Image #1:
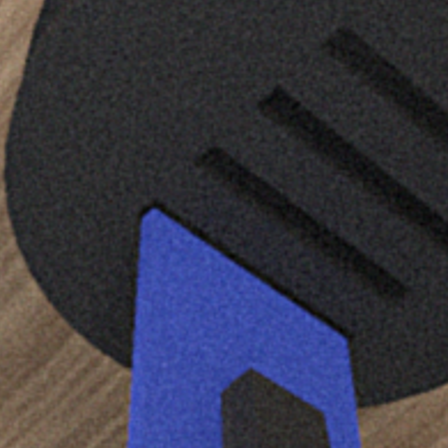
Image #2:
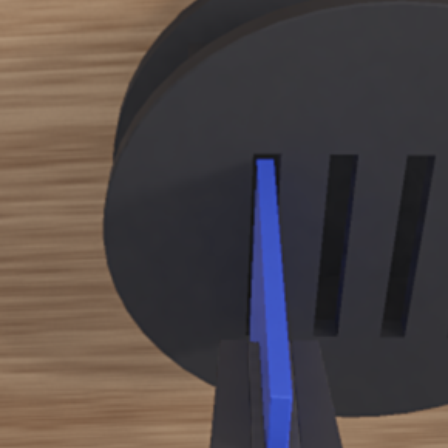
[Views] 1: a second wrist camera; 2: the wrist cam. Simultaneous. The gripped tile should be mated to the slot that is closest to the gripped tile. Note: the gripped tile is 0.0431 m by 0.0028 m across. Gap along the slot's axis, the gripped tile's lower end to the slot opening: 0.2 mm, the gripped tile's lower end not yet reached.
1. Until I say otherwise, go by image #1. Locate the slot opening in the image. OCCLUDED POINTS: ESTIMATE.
x=250, y=279

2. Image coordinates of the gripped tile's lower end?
x=249, y=281

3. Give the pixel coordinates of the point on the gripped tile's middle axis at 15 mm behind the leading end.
x=252, y=347

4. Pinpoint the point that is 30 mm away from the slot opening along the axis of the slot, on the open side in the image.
x=258, y=419

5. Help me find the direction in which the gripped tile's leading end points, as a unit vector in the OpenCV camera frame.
[0.03, -0.55, 0.84]

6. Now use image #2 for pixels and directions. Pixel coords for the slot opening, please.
x=262, y=251

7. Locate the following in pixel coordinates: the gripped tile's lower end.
x=260, y=251

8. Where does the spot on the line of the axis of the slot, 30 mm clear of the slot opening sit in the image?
x=270, y=377

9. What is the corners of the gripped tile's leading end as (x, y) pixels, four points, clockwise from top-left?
x=257, y=159, x=273, y=159, x=263, y=332, x=249, y=332

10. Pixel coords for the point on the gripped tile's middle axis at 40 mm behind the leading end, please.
x=270, y=429

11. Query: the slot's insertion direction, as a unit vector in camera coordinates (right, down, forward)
[0.02, -0.54, 0.84]

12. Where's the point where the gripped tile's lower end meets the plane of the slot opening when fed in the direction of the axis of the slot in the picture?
x=260, y=251

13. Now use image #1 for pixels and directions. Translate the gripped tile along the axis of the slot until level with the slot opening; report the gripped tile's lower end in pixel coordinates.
x=249, y=281

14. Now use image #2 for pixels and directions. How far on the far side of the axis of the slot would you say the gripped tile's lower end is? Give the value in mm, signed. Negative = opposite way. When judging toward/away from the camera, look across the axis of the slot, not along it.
0.0

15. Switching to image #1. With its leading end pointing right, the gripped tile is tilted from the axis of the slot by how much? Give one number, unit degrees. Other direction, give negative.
0.3

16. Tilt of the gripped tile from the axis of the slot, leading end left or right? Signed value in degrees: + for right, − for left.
0.3
